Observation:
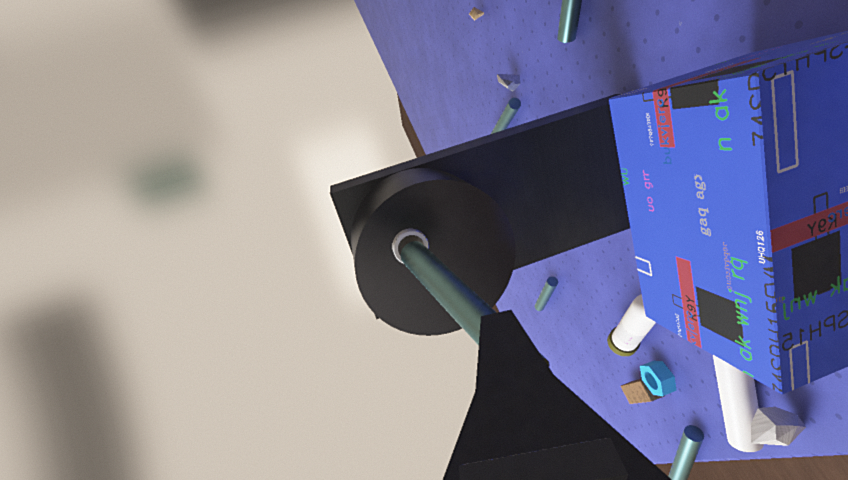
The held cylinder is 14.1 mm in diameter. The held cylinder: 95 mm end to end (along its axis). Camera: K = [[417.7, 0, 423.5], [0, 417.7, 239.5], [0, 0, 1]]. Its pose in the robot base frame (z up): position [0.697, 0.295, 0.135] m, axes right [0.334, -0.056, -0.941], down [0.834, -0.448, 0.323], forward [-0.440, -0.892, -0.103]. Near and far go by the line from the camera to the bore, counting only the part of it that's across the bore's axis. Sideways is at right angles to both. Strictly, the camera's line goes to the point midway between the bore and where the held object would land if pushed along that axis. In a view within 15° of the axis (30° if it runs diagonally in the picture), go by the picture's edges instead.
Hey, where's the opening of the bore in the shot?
(411, 248)
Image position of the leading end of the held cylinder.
(413, 253)
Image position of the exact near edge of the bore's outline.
(405, 236)
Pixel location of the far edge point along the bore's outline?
(417, 259)
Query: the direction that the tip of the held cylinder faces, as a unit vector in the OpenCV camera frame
[-0.45, -0.40, 0.80]
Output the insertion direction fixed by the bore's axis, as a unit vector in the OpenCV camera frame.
[-0.20, -0.29, 0.94]
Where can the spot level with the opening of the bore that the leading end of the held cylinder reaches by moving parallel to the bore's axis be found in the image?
(411, 250)
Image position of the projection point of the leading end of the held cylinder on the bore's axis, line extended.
(413, 251)
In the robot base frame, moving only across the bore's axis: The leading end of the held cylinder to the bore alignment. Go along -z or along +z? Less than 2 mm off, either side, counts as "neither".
neither
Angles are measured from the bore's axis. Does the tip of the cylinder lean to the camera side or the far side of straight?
It leans to the camera side, by 14.7°.
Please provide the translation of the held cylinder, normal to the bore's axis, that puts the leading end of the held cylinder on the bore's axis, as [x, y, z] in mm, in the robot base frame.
[-0.8, 0.8, -0.4]
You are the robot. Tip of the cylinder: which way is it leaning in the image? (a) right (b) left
b
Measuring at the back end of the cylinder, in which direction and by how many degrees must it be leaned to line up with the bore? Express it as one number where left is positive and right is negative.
+9.3°
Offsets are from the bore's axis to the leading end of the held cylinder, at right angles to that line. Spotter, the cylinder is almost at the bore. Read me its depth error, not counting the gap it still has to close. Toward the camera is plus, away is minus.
-1.0 mm
